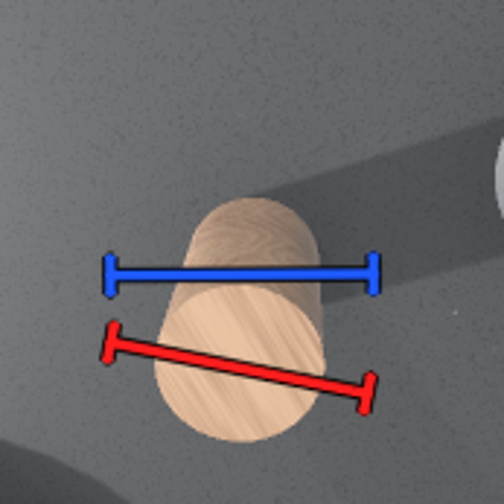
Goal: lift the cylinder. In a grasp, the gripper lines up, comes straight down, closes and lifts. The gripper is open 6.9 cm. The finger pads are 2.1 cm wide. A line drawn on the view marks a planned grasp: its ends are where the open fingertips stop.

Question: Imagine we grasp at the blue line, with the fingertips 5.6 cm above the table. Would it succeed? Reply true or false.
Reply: true
